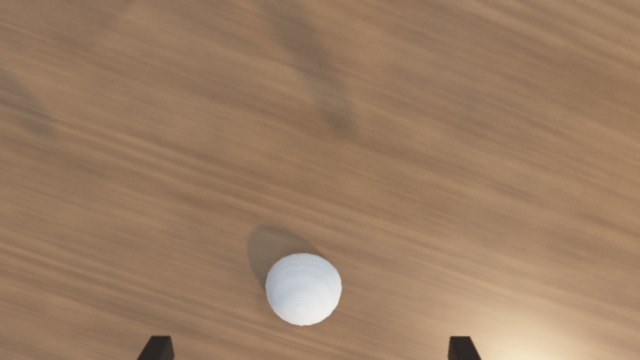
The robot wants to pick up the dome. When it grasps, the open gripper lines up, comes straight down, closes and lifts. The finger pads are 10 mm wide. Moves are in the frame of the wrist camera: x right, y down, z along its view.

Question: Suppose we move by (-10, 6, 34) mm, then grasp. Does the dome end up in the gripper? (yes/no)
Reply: no

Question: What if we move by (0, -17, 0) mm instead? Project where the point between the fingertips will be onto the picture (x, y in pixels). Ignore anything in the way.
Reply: (309, 298)

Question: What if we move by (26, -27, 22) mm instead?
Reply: (375, 258)

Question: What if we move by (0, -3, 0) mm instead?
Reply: (309, 337)

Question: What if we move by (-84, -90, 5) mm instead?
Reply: (75, 92)
